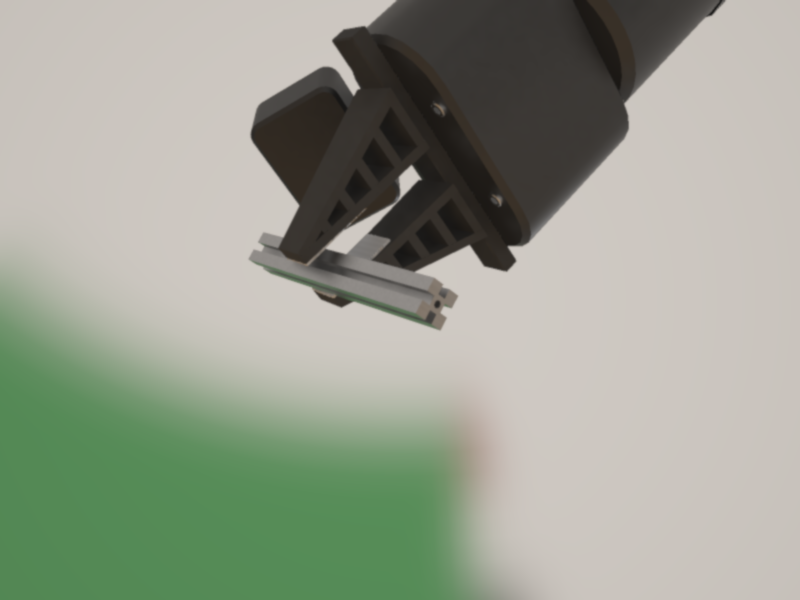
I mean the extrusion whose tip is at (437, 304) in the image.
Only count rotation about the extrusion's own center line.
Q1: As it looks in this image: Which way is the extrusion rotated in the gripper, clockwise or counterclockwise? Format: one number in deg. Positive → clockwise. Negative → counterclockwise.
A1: -17

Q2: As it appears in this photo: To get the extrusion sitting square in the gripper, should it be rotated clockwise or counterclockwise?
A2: clockwise
